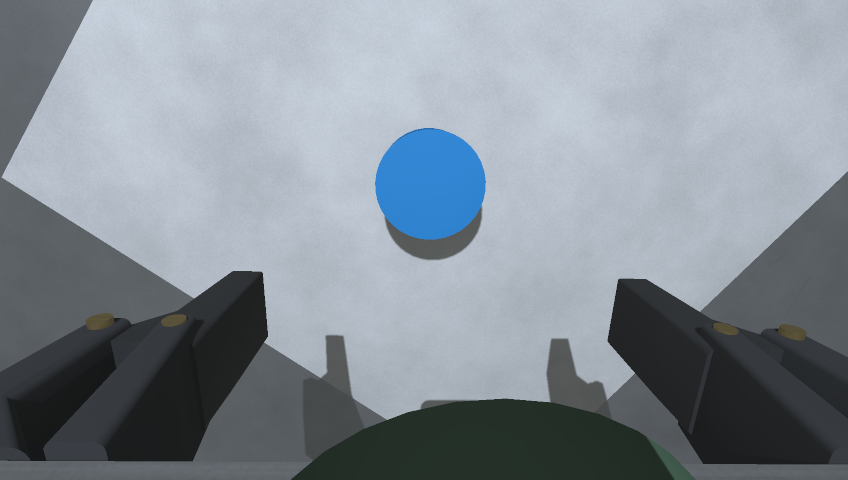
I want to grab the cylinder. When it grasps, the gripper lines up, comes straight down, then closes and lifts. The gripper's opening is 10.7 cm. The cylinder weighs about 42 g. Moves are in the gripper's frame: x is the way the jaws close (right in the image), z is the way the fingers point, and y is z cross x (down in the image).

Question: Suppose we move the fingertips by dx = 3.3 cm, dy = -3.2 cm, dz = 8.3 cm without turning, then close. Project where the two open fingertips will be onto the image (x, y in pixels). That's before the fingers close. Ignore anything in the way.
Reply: (390, 169) and (611, 176)

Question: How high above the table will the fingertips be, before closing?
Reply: 0.8 cm

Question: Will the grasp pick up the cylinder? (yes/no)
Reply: no

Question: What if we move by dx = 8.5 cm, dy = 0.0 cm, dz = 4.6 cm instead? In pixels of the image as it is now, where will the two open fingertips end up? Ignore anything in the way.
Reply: (510, 260) and (759, 265)

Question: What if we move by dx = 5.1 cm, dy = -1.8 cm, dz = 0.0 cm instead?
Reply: (434, 251) and (786, 258)
